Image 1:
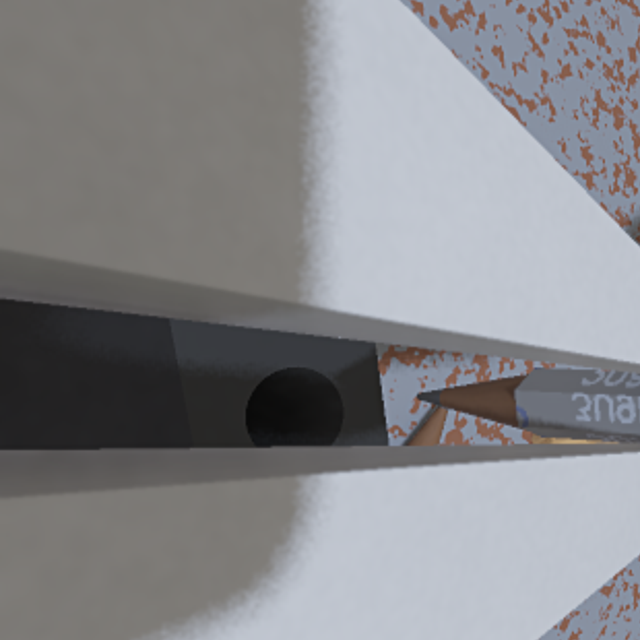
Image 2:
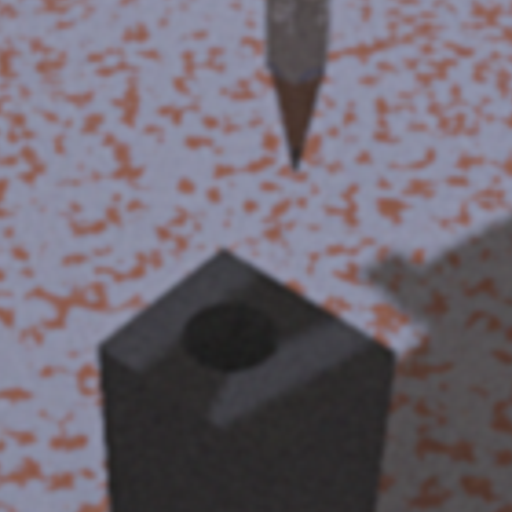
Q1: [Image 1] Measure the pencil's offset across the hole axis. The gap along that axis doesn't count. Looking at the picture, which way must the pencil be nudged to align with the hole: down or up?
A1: Down

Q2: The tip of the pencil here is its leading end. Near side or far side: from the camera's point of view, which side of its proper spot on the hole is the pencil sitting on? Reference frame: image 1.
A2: Near side

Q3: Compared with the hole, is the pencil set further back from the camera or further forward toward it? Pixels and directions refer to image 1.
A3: Further forward

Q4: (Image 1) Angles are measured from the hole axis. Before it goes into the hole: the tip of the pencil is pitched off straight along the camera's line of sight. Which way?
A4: Toward the lens
